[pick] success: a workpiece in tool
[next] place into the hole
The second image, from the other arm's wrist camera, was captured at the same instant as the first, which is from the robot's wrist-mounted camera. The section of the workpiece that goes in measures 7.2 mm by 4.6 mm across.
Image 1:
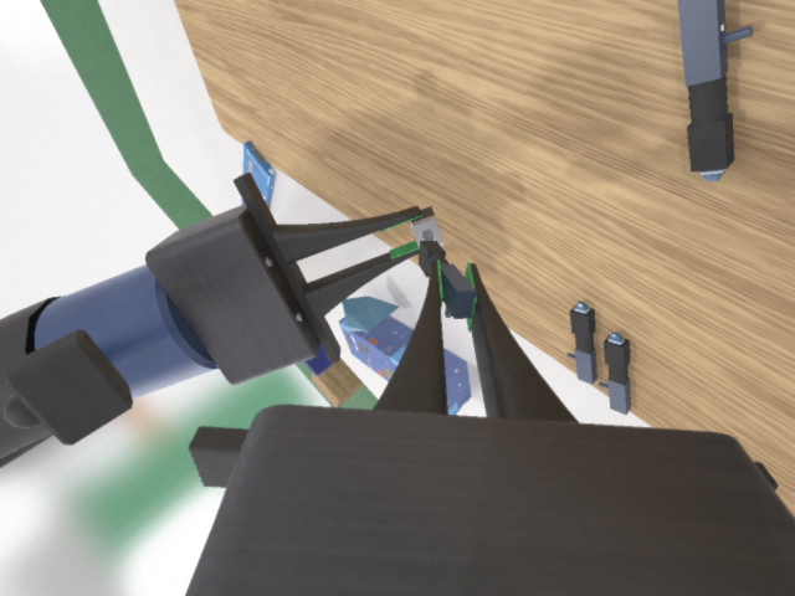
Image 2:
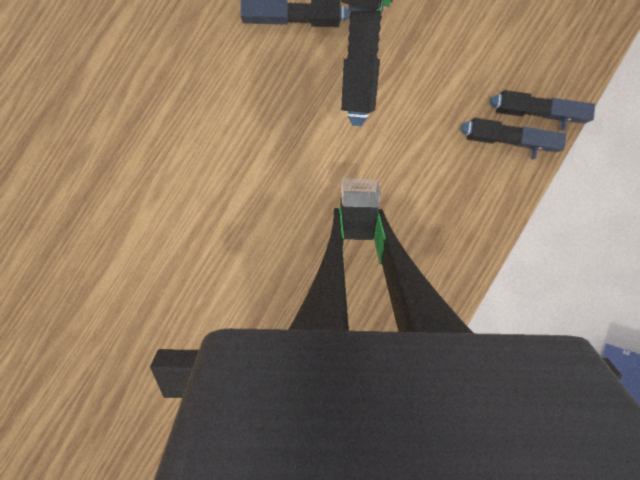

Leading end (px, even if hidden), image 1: (424,249)
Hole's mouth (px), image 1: (428,236)
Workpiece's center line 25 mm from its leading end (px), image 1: (438,267)
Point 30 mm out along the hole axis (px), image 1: (433,259)
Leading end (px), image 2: (357,125)
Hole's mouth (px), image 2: (361,186)
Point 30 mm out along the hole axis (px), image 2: (369,113)
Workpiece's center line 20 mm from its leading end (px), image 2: (361,63)
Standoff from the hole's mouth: 26.3 mm
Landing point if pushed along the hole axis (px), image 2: (350,188)
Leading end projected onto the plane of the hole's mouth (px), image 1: (421,230)
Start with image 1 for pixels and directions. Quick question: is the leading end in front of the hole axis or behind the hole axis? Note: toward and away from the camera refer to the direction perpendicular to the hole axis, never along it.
In front
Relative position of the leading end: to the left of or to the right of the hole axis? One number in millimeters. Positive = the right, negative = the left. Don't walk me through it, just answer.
-2.8
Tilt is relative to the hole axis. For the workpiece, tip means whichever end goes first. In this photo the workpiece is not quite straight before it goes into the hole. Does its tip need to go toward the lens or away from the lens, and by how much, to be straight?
Toward the lens, 1.5°
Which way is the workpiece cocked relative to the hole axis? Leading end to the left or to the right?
Left
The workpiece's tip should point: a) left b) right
b
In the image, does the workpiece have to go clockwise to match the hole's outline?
No.
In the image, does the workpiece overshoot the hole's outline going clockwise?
Yes.
